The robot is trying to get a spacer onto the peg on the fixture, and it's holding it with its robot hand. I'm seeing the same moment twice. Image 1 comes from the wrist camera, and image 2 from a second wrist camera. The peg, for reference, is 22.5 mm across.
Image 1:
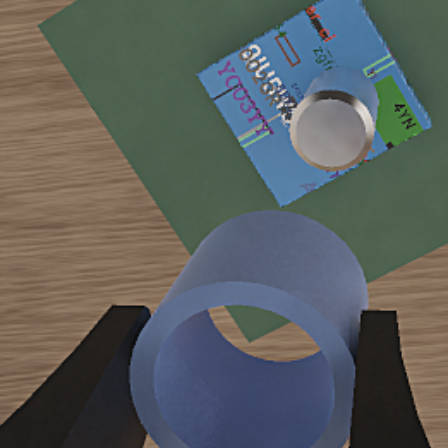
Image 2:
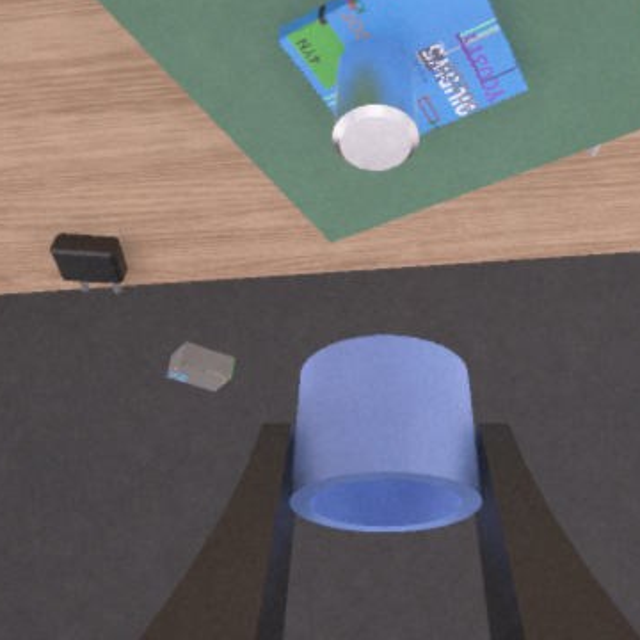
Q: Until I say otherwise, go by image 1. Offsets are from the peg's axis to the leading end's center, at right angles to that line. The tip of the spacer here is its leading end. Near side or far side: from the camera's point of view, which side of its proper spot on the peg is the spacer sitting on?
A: Far side
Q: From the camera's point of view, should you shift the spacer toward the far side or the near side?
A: The near side
